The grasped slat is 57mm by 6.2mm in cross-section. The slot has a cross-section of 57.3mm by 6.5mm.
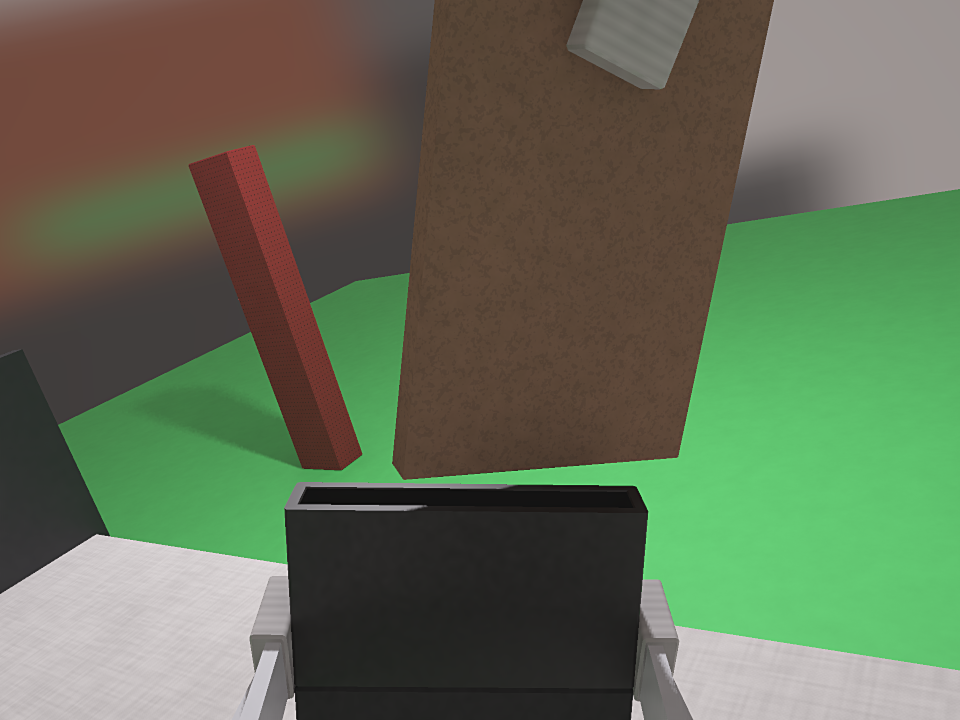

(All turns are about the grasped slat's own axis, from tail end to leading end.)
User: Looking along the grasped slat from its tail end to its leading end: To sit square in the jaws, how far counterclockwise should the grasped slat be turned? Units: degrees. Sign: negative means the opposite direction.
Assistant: 0.0
